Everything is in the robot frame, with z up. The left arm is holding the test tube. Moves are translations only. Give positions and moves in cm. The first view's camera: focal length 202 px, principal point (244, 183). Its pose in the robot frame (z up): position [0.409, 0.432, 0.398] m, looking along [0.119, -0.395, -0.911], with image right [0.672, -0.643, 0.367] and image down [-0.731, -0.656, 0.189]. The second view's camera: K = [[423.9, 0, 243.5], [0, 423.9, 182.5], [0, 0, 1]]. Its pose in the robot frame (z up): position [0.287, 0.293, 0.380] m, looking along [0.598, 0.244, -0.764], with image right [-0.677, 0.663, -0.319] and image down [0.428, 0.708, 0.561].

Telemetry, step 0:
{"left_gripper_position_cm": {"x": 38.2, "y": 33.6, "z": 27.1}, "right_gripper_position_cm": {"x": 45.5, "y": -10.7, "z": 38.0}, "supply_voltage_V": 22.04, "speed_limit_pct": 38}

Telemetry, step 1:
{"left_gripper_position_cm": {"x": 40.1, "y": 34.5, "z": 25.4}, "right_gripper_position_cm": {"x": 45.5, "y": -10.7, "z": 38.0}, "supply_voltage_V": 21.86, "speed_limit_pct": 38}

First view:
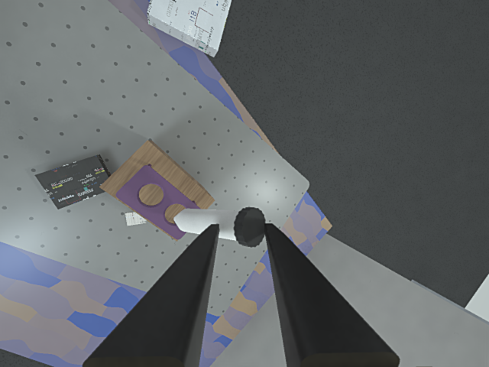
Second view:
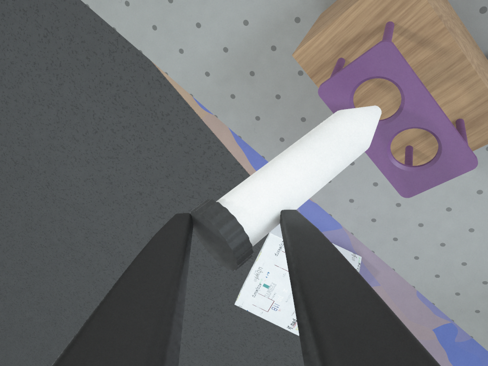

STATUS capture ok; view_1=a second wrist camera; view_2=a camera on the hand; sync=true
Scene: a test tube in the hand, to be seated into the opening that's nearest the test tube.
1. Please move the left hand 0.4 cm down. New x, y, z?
{"x": 40.1, "y": 34.5, "z": 25.0}
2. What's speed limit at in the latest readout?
38%
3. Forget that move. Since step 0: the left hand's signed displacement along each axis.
{"x": 1.9, "y": 0.9, "z": -1.7}
